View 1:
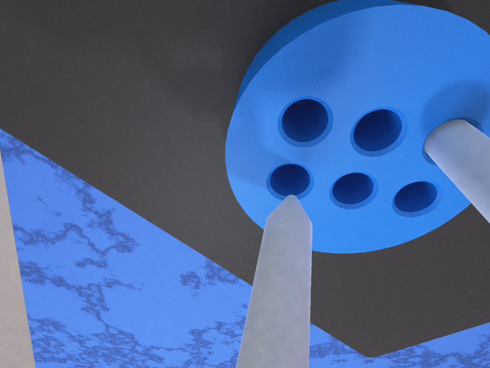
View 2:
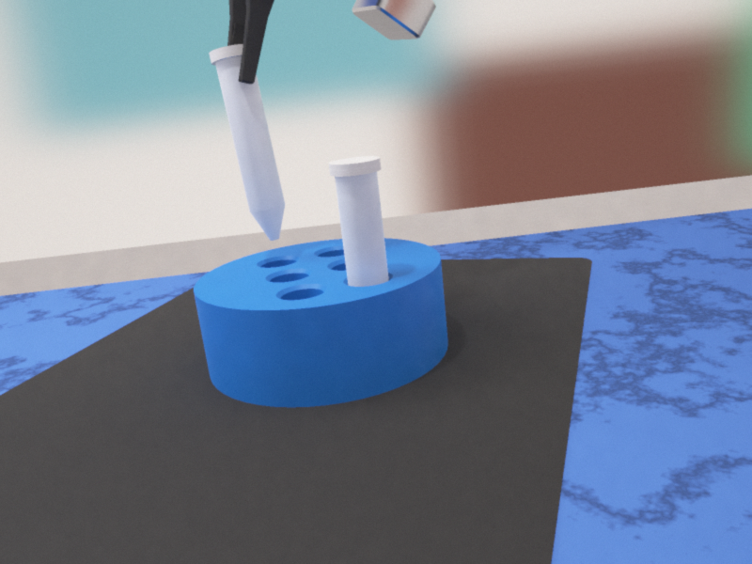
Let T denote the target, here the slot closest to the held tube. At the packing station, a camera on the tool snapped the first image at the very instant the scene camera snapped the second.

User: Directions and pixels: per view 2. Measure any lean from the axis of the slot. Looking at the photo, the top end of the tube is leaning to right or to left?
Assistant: left
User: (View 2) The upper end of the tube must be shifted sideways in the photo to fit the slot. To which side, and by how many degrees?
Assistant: Right, 4°
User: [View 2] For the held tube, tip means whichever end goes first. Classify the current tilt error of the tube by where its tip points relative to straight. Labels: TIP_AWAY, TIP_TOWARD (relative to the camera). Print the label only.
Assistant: TIP_TOWARD
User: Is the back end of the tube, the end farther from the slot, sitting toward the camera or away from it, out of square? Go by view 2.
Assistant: Away from it
